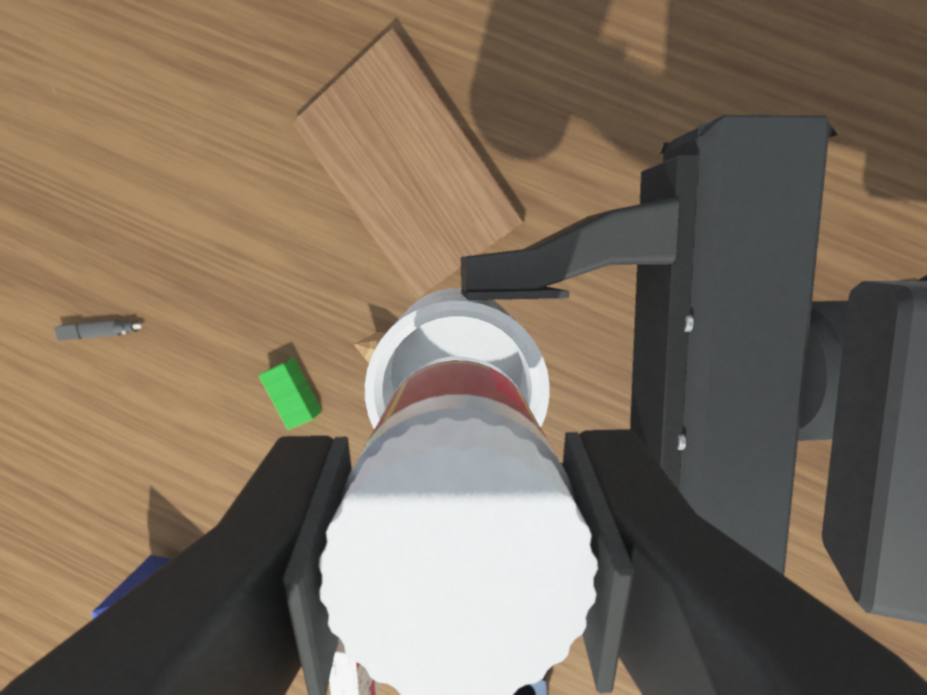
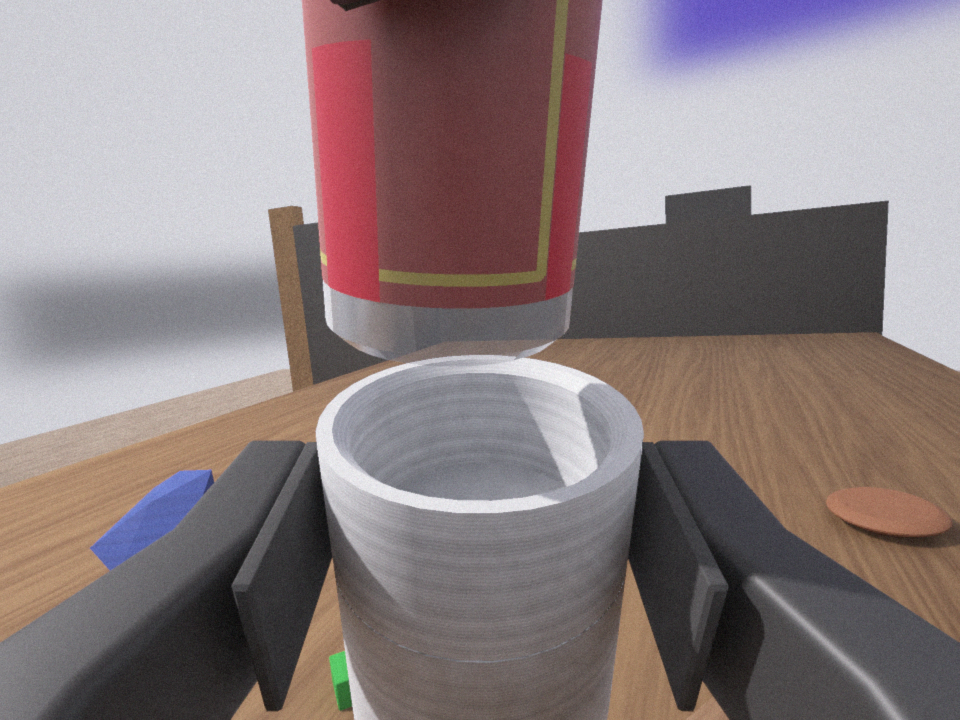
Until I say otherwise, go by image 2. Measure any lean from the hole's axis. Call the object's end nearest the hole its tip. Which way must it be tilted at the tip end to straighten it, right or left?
right
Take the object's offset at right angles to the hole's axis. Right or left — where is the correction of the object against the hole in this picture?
Right
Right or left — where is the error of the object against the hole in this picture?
Left
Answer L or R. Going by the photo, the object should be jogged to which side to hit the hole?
R
